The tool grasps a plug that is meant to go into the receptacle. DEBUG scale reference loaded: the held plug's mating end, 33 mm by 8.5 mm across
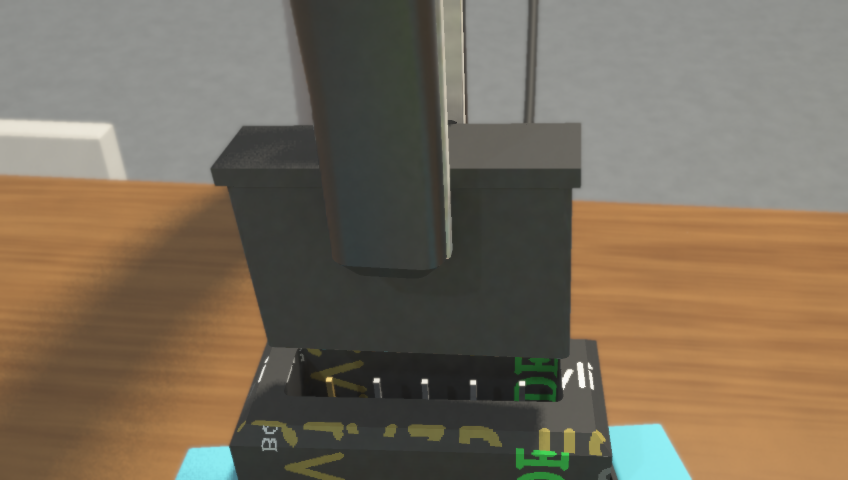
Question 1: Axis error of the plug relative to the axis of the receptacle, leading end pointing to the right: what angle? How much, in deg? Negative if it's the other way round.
2

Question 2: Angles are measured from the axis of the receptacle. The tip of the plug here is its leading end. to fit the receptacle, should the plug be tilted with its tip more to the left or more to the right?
left

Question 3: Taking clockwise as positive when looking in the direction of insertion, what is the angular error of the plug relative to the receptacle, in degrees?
4°

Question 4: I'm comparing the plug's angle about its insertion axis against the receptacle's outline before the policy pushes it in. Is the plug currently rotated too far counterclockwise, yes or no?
No.

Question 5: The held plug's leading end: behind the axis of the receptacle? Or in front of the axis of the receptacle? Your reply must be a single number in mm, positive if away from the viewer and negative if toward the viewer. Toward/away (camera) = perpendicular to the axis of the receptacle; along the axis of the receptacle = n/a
-4

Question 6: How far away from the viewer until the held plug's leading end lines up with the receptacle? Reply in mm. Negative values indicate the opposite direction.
4
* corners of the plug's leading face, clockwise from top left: (289,300), (570,309), (569,361), (266,348)
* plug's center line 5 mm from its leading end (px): (415,293)
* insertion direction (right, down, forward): [0.04, 0.82, 0.56]
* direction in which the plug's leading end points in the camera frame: [0.08, 0.83, 0.56]
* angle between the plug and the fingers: 2 deg
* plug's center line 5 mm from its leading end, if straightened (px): (417,293)
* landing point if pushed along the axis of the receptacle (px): (424,396)
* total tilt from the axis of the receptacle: 2 deg
